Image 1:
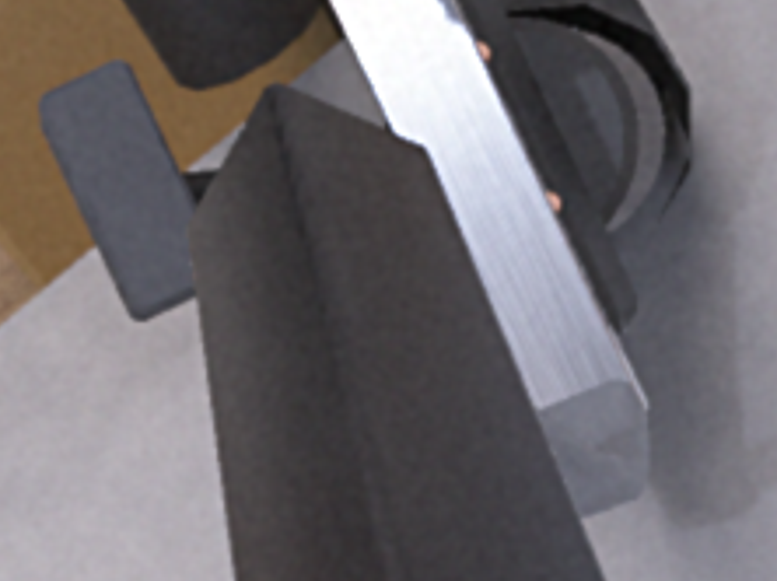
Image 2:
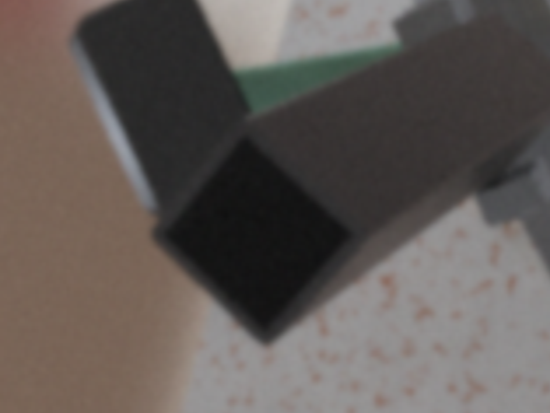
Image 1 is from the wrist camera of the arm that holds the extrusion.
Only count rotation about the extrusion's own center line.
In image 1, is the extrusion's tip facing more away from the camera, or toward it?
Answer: away

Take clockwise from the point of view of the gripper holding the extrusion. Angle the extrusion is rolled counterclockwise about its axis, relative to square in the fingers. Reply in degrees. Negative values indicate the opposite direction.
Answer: -24
